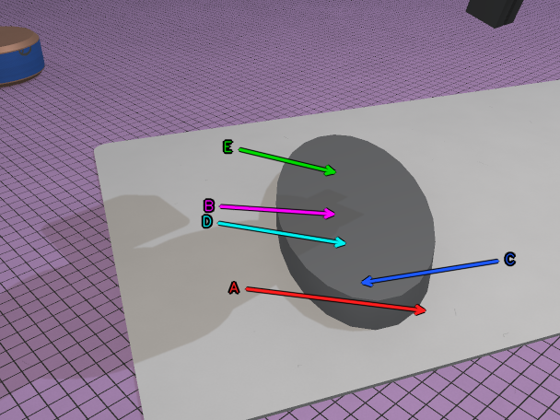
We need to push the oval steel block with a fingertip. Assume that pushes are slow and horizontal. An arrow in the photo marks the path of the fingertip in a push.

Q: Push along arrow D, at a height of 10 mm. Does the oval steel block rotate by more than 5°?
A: Yes.
